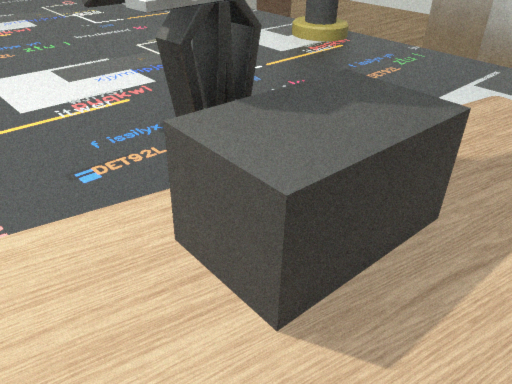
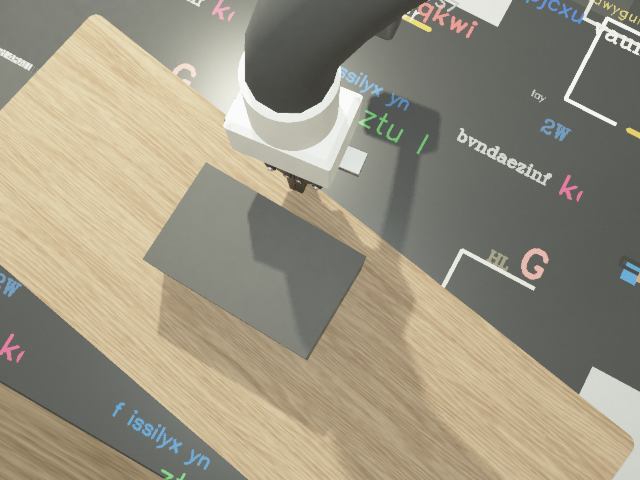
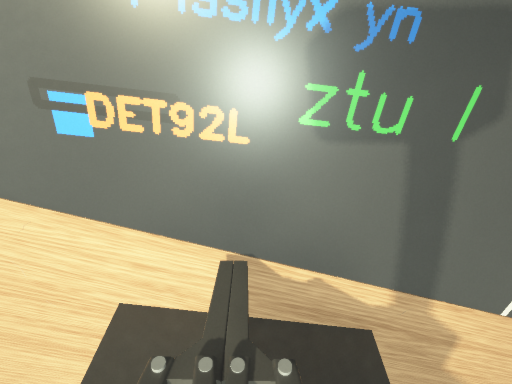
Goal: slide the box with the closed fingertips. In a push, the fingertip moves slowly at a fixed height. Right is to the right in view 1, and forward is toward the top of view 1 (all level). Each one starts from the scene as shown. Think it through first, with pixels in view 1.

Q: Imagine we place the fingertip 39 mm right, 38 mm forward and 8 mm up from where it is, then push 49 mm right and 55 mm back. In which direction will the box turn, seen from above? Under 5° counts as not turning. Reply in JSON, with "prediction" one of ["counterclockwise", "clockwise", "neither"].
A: Center of mass: (318, 175)
Path: (269, 141) to (342, 177)
Looking along the push, its line passes 44 mm left of the center of mass.
Pushing on the left turns it clockwise.
Answer: {"prediction": "clockwise"}

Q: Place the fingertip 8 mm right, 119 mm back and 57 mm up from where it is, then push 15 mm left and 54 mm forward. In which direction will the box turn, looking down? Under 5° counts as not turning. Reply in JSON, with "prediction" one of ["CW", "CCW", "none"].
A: Center of mass: (318, 175)
Path: (209, 195) to (189, 140)
Looking along the push, its line passes 72 mm left of the center of mass.
Pushing on the left turns it clockwise.
Answer: {"prediction": "CW"}

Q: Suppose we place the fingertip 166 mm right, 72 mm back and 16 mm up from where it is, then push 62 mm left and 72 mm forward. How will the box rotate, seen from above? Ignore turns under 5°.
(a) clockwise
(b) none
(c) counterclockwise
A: Center of mass: (318, 175)
Path: (494, 217) to (361, 156)
Looking along the push, its line passes 66 mm right of the center of mass.
Pushing on the right turns it counterclockwise.
Answer: c

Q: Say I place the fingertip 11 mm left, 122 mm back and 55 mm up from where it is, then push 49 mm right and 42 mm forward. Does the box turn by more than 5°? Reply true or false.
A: Center of mass: (318, 175)
Path: (164, 203) to (275, 158)
Looking along the push, its line passes 1 mm right of the center of mass.
That leaves almost no lever to turn it.
Answer: false
